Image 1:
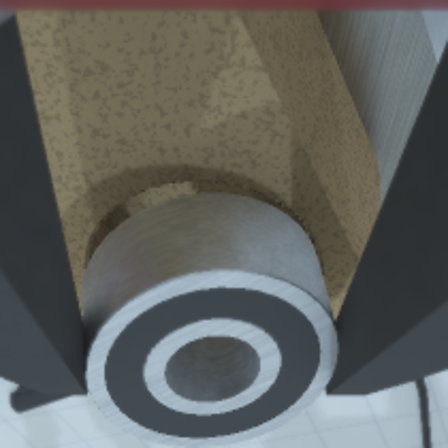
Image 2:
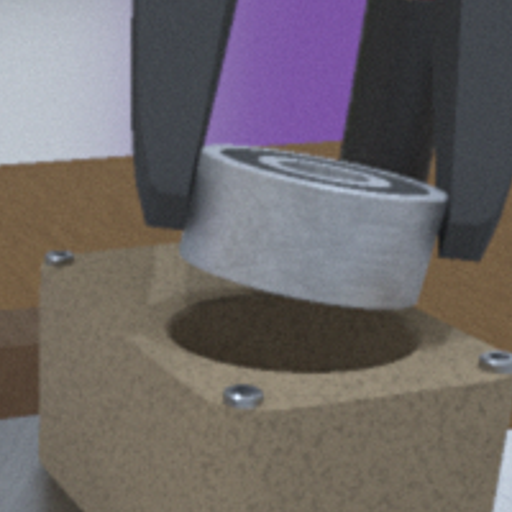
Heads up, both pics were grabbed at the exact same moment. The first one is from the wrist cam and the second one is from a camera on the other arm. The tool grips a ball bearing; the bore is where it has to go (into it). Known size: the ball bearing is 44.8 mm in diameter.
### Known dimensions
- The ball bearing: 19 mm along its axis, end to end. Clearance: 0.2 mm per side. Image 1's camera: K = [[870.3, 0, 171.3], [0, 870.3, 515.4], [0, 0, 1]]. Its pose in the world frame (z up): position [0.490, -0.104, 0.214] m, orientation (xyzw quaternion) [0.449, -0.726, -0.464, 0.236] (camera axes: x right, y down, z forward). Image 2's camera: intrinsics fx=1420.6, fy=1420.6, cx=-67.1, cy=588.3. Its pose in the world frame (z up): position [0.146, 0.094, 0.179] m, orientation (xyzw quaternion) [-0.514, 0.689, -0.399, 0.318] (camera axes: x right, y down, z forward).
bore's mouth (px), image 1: (203, 276)
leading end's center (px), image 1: (200, 295)
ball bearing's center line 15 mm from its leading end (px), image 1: (210, 353)
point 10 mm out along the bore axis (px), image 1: (200, 315)
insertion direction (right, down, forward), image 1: [0.07, -0.89, 0.46]
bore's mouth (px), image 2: (291, 330)
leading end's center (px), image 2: (296, 274)
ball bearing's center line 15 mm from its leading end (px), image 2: (317, 193)
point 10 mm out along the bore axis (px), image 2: (296, 277)
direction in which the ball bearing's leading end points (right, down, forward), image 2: [-0.16, 0.89, 0.42]
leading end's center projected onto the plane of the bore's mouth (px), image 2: (291, 322)
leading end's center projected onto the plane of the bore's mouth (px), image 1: (203, 258)
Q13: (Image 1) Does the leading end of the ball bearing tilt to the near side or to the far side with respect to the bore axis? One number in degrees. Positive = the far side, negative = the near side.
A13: 6
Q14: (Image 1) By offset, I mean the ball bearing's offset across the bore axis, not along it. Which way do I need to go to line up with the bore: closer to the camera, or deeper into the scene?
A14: Deeper into the scene.
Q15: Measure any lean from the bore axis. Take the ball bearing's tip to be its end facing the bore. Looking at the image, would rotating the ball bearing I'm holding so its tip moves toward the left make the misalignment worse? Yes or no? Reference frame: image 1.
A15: Yes
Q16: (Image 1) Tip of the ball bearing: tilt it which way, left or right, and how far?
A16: 9° to the right
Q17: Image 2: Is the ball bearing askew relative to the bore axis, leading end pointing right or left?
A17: left
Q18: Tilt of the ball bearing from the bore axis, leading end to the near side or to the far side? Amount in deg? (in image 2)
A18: near side, 6 deg
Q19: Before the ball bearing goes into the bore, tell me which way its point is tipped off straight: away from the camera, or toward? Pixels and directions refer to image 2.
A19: Toward
